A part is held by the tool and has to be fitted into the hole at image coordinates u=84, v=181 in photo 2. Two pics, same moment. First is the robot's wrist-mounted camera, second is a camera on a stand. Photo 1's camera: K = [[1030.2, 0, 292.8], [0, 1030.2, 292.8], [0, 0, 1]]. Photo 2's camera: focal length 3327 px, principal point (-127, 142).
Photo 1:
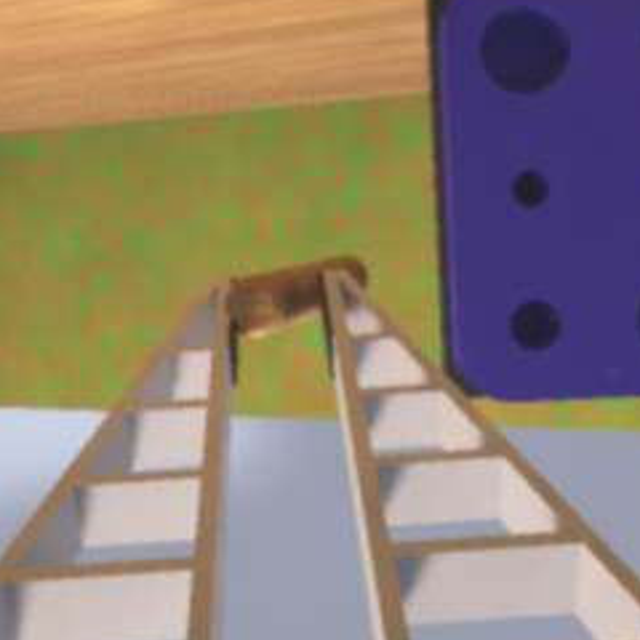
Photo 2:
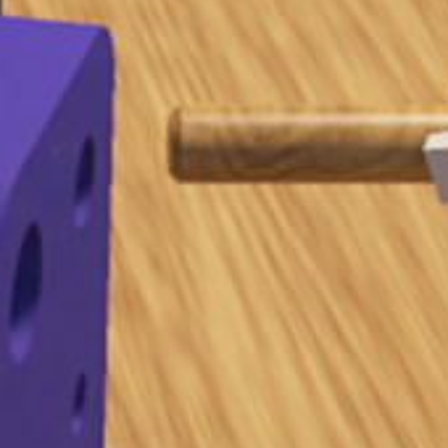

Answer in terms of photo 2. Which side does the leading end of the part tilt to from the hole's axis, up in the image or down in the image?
Down
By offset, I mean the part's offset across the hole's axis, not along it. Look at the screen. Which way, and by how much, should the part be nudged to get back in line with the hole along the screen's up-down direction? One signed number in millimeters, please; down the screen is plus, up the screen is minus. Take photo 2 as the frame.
+6 mm
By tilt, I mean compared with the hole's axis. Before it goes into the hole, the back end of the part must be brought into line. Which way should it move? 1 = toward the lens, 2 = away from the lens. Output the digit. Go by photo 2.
1
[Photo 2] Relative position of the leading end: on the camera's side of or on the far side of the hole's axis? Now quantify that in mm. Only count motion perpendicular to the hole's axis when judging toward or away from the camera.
Far side, 43 mm
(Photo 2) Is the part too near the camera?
No
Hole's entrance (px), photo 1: (535, 325)
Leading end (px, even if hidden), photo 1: (347, 278)
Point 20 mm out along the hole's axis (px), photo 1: (554, 338)
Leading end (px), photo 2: (168, 144)
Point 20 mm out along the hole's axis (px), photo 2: (250, 199)
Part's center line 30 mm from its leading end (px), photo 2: (395, 144)
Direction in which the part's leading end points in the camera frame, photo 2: [-1.00, 0.00, 0.00]
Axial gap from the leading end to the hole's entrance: 3 mm
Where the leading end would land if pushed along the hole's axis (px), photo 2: (149, 142)
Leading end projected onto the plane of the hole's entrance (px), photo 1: (347, 277)
